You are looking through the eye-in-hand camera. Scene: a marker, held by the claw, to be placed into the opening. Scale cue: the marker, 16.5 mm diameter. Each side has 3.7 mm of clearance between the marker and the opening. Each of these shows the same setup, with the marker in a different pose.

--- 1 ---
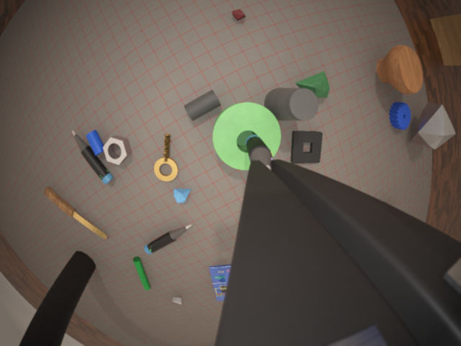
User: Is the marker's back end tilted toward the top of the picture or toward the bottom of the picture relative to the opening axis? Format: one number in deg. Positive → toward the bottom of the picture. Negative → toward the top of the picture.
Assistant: -1
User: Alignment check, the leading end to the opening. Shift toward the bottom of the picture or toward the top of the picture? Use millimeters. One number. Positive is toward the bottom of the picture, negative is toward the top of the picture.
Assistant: 0.8
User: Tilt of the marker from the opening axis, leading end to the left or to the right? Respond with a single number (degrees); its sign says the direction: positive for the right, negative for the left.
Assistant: 6
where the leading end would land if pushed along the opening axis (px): (251, 140)
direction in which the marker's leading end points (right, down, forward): [0.03, -0.32, 0.95]

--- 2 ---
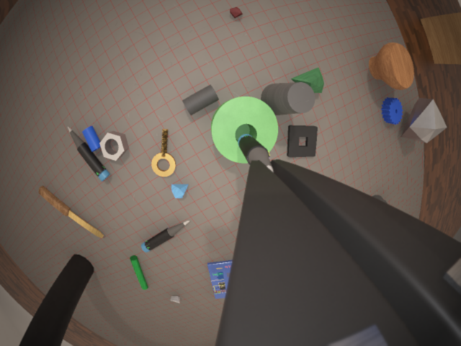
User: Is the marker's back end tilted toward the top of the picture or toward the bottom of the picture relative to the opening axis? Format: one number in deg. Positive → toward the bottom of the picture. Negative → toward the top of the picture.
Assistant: 0
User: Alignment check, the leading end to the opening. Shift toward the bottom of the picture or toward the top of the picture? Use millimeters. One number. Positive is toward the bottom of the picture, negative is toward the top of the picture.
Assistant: -4.8
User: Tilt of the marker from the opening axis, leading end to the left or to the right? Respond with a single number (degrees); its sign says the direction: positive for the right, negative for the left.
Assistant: 3
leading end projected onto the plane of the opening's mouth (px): (242, 139)
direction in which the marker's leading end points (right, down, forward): [-0.07, -0.33, 0.94]

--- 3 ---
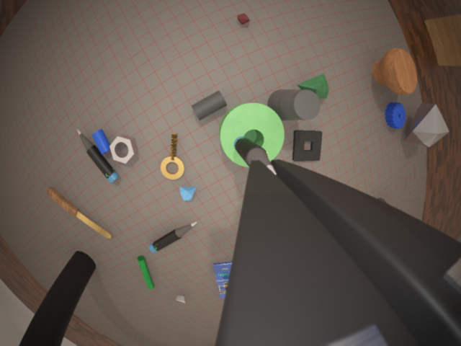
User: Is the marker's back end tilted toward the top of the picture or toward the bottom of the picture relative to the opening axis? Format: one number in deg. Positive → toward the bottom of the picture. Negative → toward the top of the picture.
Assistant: -1
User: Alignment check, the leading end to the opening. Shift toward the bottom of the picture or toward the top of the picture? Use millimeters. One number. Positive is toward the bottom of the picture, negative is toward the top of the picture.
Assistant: -0.7
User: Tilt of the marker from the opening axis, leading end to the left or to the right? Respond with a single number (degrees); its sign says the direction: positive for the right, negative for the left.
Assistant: -2
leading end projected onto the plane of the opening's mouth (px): (238, 140)
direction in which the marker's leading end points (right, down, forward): [-0.13, -0.30, 0.94]

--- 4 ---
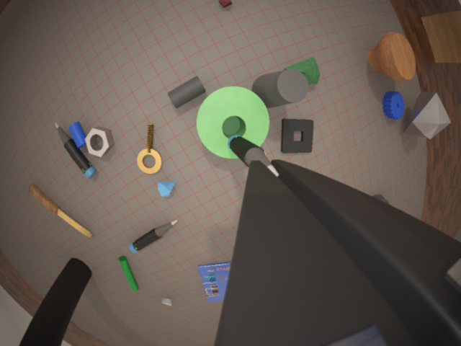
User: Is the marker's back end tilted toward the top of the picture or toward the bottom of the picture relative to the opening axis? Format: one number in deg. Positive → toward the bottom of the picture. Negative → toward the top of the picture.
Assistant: 0
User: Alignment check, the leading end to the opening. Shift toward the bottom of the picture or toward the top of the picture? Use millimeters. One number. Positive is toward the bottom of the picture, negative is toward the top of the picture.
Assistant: -14.5
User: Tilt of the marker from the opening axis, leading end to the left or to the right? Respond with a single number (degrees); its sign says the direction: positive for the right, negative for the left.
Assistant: -5
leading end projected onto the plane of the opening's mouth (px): (235, 142)
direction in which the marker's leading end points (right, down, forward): [-0.20, -0.32, 0.93]

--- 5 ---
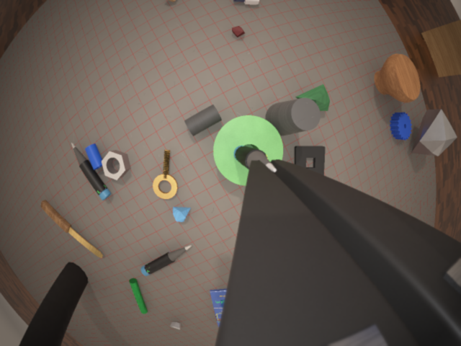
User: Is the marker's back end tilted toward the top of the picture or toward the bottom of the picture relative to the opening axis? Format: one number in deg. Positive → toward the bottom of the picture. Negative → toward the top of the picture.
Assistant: 0
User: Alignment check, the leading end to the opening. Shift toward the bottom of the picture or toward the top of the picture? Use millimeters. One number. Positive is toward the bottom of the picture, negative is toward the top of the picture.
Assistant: 2.6
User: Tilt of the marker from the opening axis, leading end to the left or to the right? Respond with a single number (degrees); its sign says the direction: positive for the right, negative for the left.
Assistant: -3
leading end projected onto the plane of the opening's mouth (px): (241, 153)
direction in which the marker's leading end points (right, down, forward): [-0.13, -0.19, 0.97]

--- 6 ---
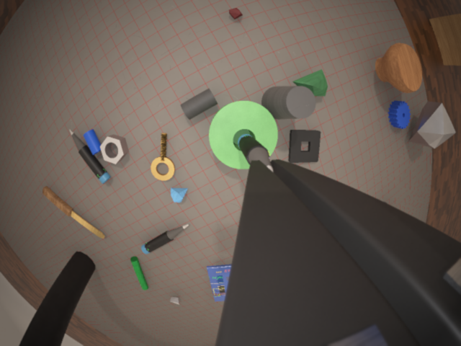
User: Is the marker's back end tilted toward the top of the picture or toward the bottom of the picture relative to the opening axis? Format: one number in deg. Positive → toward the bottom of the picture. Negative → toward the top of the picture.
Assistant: 0
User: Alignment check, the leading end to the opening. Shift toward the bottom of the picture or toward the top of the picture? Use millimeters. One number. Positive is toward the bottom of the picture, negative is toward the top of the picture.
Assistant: 0.0
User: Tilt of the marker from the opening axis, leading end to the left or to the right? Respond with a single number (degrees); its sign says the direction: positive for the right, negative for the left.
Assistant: 0
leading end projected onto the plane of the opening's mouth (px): (244, 140)
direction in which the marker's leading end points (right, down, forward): [-0.07, -0.33, 0.94]

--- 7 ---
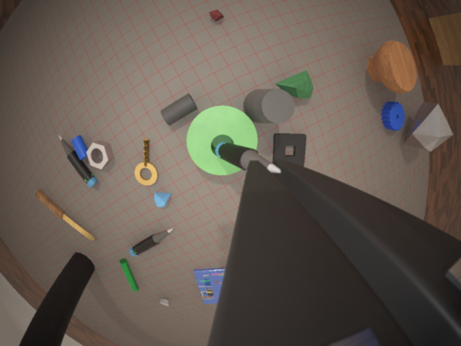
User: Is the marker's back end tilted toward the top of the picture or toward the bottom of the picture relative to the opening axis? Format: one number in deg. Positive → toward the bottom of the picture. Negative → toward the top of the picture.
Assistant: -5
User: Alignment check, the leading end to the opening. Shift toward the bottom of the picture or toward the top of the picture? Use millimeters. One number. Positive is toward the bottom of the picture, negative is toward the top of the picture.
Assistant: -2.0
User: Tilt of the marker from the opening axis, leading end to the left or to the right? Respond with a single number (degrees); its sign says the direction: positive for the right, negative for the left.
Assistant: -16
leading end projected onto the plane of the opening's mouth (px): (222, 148)
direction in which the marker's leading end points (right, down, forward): [-0.35, -0.22, 0.91]
